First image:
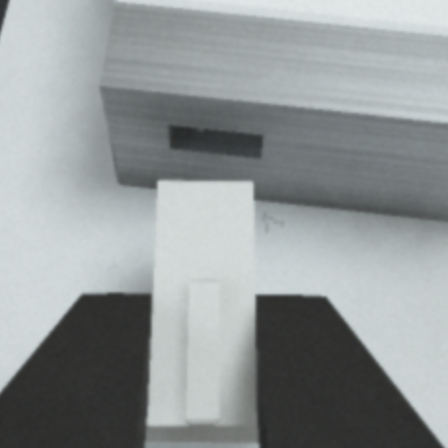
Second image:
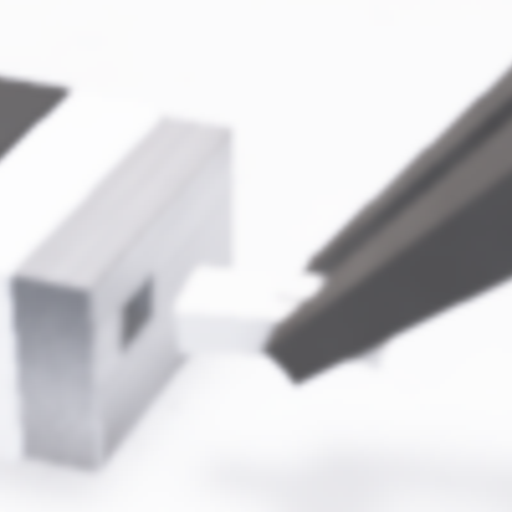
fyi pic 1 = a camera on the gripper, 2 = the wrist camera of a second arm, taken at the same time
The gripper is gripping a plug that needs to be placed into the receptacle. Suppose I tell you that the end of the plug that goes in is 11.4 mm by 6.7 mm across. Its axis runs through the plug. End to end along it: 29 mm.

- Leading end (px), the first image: [205, 192]
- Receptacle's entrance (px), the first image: [215, 142]
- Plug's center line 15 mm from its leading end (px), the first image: [203, 311]
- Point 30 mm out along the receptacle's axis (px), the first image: [184, 381]
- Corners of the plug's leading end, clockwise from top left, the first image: [158, 179], [253, 180], [251, 204], [159, 203]
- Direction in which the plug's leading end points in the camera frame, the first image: [0.00, -0.83, 0.56]
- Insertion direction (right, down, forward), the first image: [0.11, -0.86, 0.50]
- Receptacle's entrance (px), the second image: [137, 313]
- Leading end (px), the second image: [187, 310]
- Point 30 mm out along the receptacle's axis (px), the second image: [339, 353]
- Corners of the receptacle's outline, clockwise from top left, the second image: [153, 270], [154, 315], [121, 356], [119, 310]
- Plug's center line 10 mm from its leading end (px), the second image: [257, 315]
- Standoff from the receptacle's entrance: 7.8 mm
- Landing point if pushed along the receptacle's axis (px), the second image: [136, 299]
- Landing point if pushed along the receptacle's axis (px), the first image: [213, 134]
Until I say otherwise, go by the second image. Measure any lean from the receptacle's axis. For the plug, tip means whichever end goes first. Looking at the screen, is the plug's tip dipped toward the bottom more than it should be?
Yes
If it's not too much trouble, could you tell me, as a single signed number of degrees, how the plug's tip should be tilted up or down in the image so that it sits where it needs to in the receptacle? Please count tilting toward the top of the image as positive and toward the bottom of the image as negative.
+6°
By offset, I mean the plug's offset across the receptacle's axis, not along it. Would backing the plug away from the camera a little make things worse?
No
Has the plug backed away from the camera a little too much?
No
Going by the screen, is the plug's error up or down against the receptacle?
The error is up on the screen.
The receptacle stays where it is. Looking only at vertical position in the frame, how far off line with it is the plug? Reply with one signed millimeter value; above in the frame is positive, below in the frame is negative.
+1.7 mm
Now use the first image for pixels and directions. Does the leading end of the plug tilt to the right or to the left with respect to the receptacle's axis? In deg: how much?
Left, 6 degrees
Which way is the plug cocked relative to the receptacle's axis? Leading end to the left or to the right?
Left
